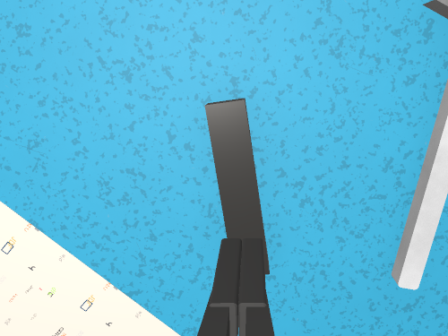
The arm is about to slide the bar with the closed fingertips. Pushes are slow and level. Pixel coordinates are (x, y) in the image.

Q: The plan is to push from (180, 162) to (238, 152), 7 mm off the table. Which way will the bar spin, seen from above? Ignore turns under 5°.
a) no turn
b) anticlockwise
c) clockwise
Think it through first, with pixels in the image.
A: In the image, it goes mostly right.
The center of mass is at (239, 189).
The push's line passes above the center of mass.
Pushing right, above the center of mass, turns it clockwise.
Answer: c
